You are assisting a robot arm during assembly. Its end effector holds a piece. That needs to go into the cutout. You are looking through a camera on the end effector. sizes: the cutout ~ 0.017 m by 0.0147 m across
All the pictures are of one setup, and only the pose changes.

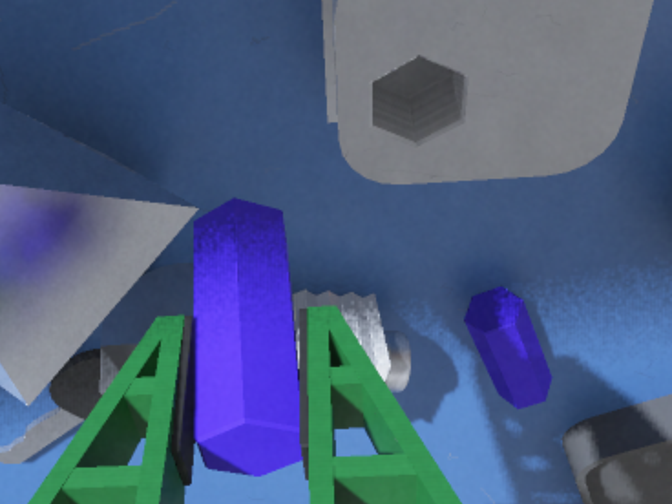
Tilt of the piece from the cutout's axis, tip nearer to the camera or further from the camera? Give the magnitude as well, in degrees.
nearer, 4.8°
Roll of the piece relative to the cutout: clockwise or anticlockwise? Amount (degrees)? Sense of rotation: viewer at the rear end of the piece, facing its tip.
anticlockwise, 1.4°

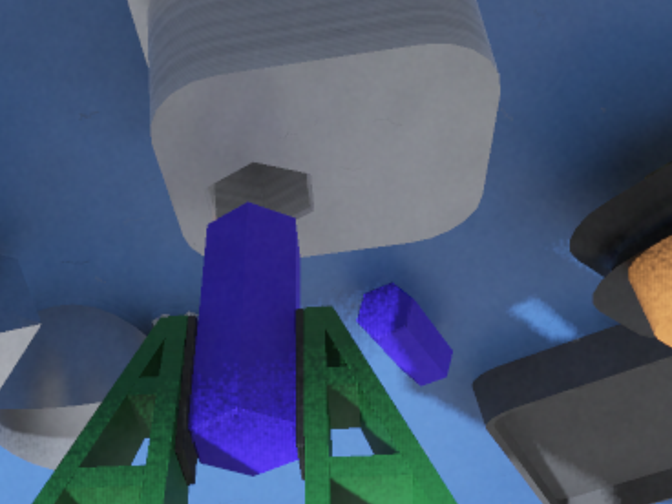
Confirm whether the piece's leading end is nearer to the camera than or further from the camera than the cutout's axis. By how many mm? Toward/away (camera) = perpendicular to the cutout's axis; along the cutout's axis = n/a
nearer, 1 mm
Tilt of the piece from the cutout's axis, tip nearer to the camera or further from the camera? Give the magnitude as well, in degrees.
further, 12.3°
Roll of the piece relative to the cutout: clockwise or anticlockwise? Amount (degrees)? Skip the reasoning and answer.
0.0°

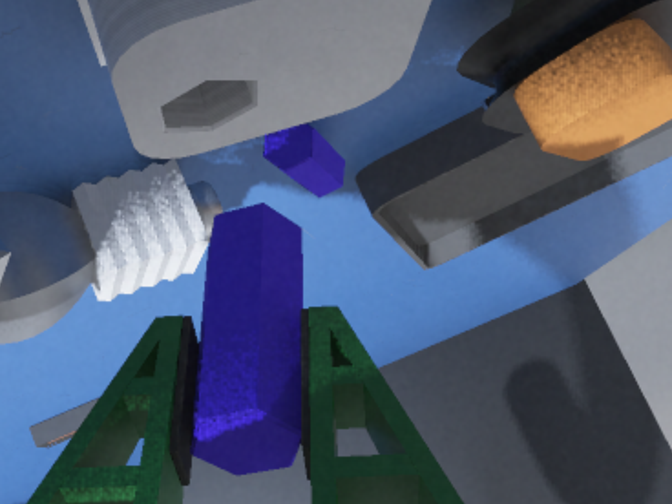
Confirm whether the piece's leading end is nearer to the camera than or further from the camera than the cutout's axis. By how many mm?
nearer, 5 mm
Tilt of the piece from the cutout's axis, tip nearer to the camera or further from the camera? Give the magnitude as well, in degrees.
further, 32.5°
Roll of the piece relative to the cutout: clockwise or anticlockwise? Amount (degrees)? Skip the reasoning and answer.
clockwise, 14.1°

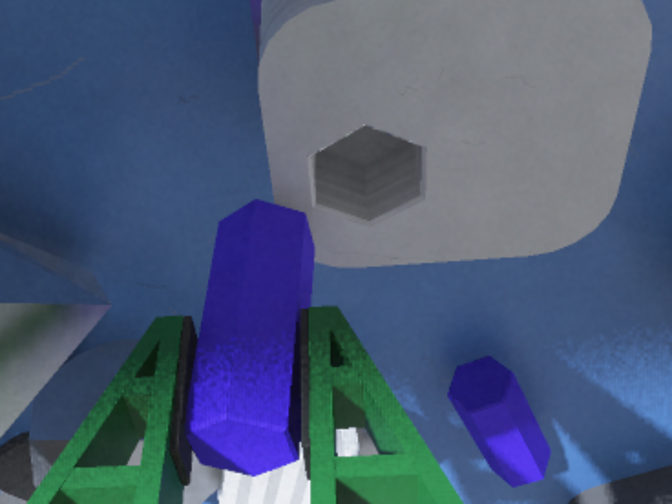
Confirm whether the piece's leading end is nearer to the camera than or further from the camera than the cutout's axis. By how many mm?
further, 8 mm
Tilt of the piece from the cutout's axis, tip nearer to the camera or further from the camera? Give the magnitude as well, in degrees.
nearer, 2.5°
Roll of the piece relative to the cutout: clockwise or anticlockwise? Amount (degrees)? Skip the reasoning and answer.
anticlockwise, 6.1°

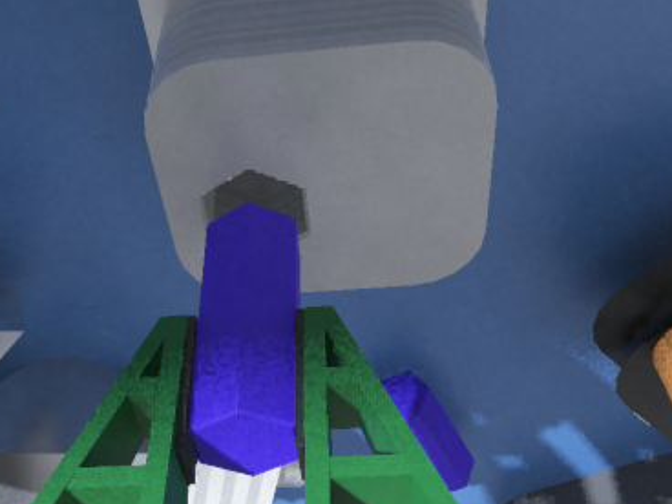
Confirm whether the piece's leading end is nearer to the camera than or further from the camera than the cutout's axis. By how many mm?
0 mm
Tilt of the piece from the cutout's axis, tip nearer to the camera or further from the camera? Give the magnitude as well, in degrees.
0.0°
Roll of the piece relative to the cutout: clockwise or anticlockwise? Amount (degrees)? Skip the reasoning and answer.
0.0°

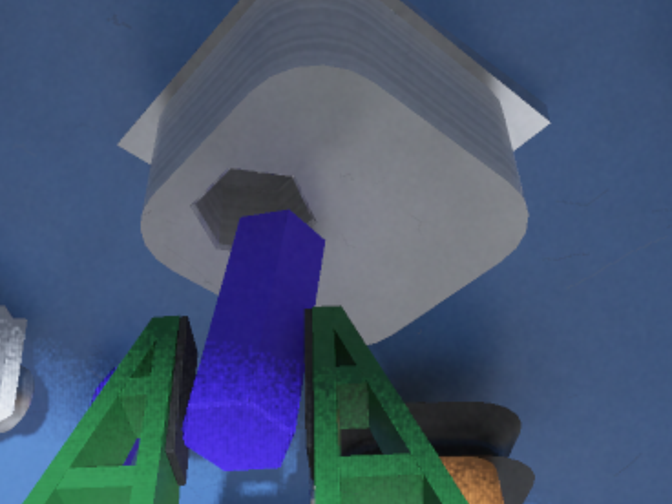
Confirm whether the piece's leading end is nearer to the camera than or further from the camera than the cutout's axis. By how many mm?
further, 5 mm
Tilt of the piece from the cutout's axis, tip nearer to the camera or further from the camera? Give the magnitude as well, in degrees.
further, 4.8°

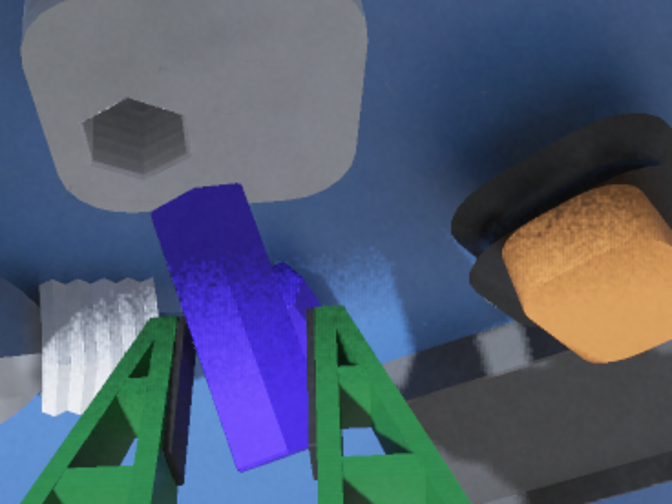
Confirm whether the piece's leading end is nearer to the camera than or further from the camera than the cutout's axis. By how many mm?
nearer, 6 mm
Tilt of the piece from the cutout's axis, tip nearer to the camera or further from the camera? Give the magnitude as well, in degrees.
nearer, 18.1°
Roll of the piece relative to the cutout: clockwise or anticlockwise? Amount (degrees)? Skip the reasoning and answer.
anticlockwise, 1.4°

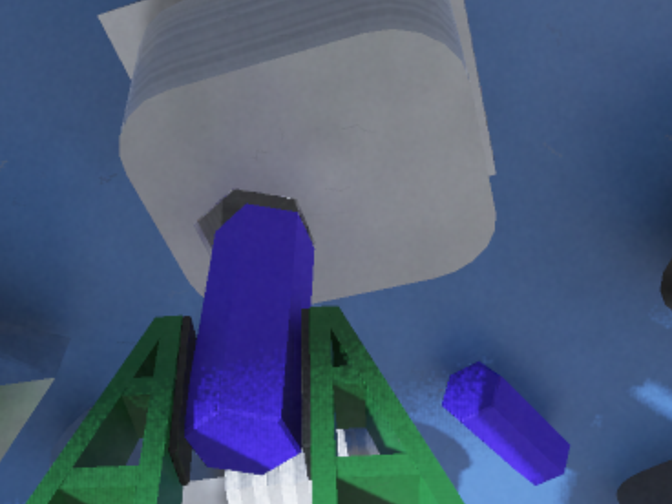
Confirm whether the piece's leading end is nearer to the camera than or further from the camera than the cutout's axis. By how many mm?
nearer, 1 mm
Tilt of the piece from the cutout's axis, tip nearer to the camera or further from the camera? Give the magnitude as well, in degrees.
further, 0.1°
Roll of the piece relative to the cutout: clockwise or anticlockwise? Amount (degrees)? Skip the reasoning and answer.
anticlockwise, 2.6°
